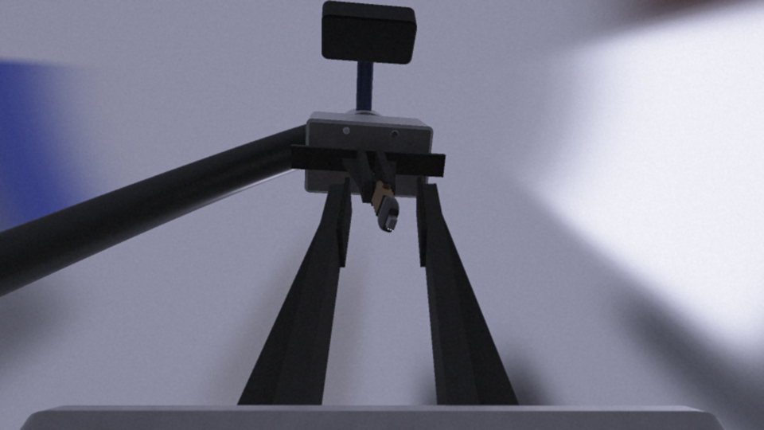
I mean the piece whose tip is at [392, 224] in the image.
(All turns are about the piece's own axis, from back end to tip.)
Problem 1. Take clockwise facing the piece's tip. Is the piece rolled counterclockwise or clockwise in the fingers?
clockwise
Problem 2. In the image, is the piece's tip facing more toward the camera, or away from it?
toward
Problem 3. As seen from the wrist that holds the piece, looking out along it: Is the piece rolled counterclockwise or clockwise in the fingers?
counterclockwise
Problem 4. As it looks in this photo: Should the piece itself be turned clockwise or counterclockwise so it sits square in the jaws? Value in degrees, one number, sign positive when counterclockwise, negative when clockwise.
+16.1
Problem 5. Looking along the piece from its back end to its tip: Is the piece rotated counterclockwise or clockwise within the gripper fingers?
counterclockwise
